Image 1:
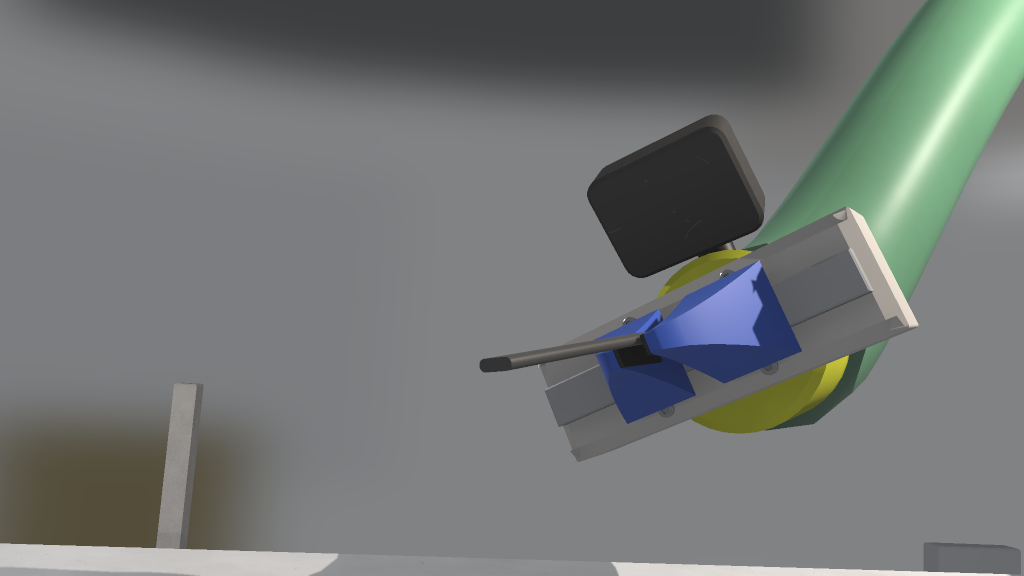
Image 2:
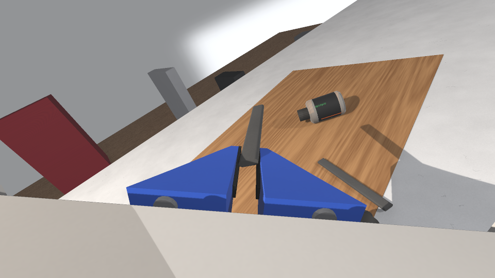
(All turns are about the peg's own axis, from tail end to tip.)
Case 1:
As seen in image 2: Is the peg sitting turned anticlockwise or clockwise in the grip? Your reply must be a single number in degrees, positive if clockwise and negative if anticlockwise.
-18
